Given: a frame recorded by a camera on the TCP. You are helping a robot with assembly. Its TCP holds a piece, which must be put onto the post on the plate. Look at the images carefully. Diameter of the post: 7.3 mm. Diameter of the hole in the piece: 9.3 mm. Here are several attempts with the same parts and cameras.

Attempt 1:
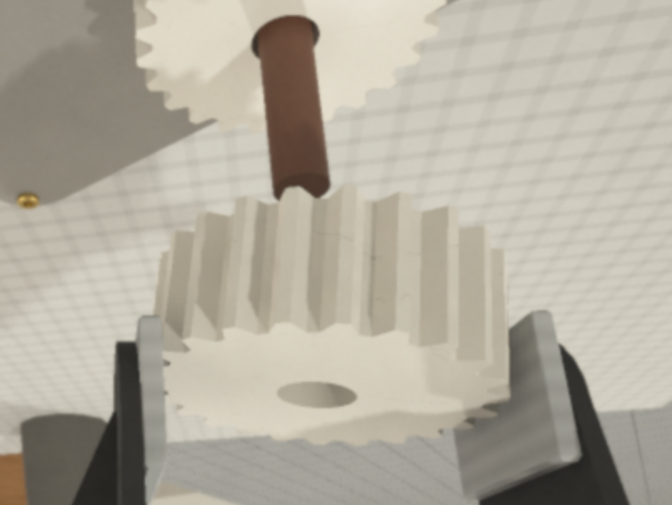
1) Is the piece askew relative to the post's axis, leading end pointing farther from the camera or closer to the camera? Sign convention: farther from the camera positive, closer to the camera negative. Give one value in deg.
3

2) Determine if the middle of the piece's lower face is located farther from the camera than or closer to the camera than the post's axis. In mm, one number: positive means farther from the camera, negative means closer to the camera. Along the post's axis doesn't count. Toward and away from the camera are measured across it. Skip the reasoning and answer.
1

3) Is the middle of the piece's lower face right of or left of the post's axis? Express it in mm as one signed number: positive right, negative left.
1

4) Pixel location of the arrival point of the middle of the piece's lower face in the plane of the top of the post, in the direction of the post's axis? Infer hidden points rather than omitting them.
[313, 192]

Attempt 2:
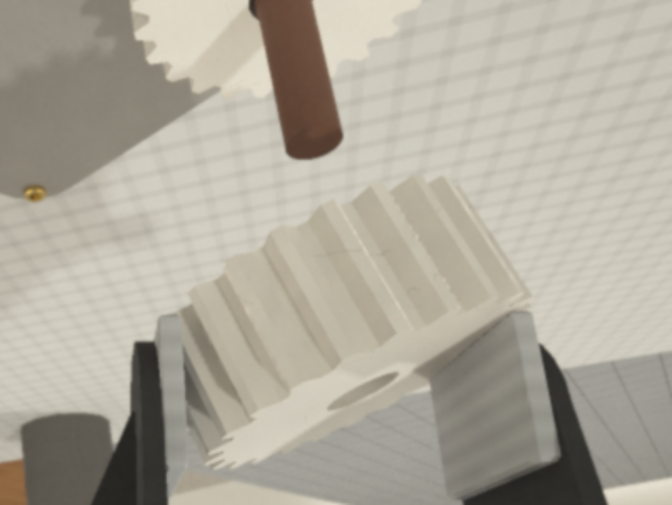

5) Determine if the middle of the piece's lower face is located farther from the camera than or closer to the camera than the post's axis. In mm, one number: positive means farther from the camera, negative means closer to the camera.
2

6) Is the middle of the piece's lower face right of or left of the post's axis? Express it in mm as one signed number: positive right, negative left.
-5

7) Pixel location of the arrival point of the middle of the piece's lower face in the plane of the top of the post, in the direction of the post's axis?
[278, 163]

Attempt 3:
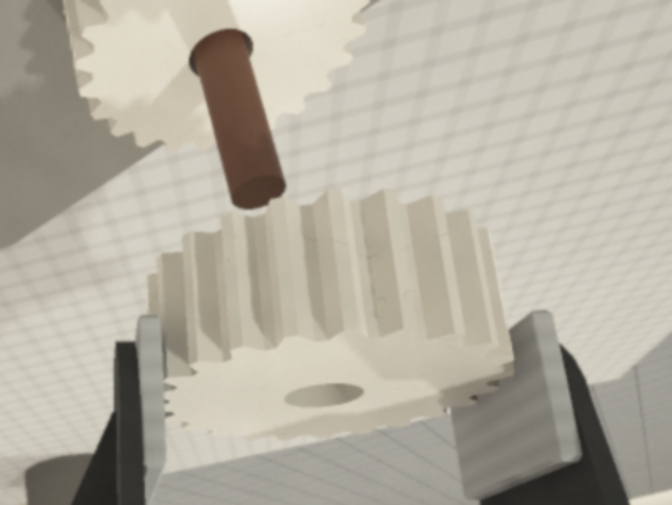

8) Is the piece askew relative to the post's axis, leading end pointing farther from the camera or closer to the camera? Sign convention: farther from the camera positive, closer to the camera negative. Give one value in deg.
-1

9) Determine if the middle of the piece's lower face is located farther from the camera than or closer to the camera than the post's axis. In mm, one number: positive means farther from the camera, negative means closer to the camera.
1

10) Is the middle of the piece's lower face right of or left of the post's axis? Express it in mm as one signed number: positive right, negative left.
3

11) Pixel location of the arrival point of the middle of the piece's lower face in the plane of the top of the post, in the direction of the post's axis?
[284, 190]

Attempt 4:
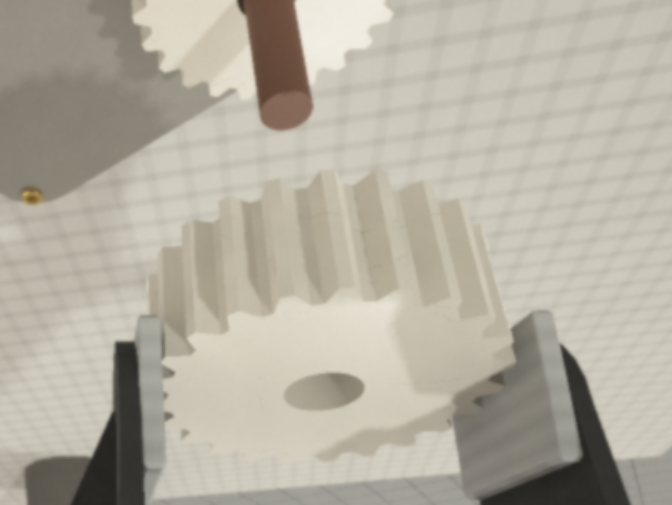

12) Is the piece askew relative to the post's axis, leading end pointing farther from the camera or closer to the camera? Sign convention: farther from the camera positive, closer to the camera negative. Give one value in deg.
4

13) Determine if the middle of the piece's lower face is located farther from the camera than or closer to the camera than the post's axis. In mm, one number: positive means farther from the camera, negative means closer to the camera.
2

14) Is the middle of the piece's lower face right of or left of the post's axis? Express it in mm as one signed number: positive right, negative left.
-1

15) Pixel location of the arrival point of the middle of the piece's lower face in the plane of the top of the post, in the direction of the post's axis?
[283, 124]

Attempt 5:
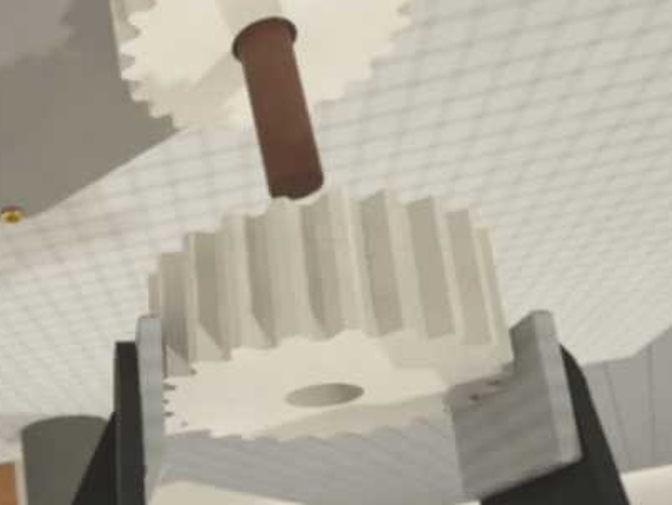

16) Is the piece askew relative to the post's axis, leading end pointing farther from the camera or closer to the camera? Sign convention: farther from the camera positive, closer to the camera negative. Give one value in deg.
2

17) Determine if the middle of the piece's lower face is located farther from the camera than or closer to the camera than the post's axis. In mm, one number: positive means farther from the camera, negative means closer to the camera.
-2

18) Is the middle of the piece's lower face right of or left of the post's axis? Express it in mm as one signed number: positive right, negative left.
-1

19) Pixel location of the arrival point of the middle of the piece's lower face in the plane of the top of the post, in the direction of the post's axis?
[288, 180]

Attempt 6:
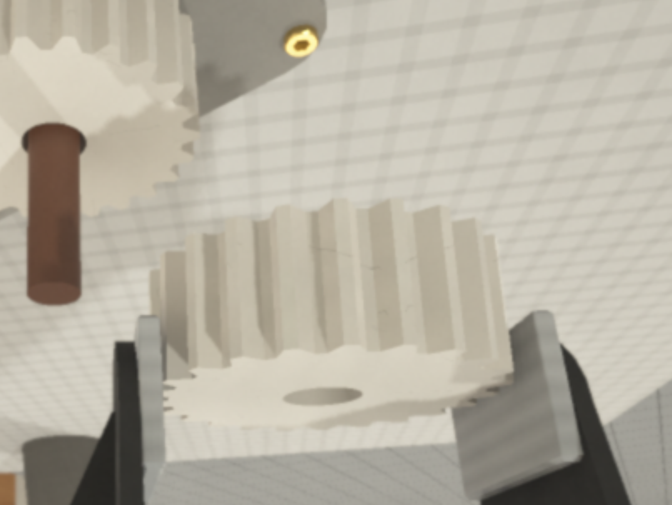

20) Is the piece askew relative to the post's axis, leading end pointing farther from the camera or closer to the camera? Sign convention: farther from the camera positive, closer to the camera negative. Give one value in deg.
-4

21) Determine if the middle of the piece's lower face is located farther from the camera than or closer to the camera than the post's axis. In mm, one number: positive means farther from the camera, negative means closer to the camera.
-3

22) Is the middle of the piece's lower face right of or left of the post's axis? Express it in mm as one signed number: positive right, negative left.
33

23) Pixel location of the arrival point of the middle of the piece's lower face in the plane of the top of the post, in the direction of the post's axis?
[312, 265]

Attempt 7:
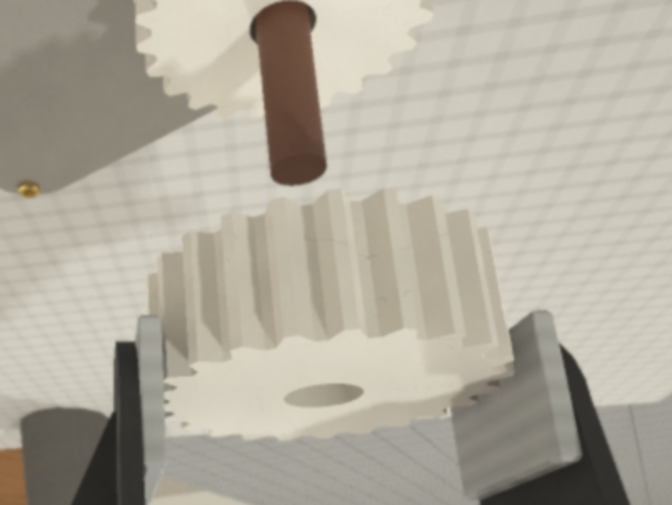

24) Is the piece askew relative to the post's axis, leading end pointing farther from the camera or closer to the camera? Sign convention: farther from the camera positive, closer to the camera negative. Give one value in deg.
0

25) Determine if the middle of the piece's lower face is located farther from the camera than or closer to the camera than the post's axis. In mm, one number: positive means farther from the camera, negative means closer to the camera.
0

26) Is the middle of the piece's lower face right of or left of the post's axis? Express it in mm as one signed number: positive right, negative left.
0

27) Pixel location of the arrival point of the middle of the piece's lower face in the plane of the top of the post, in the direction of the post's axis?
[298, 170]
